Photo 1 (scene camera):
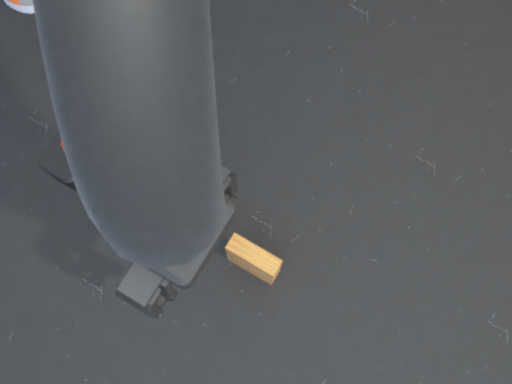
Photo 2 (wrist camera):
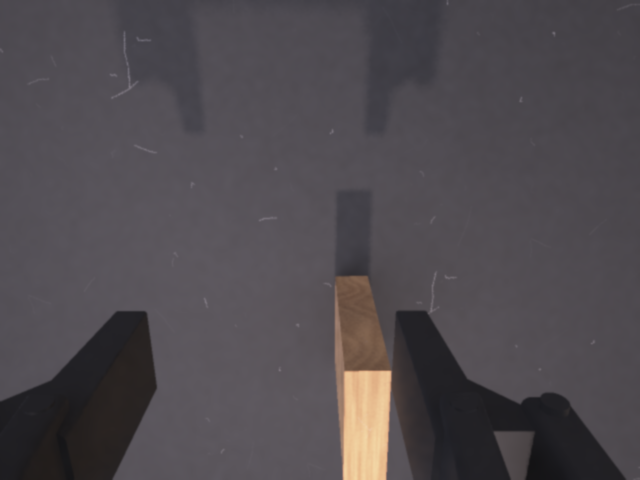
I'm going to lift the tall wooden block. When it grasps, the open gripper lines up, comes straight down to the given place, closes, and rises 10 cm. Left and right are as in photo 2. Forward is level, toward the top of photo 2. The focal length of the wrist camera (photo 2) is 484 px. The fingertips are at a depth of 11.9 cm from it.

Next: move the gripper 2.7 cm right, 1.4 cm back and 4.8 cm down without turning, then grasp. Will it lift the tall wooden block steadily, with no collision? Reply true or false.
true
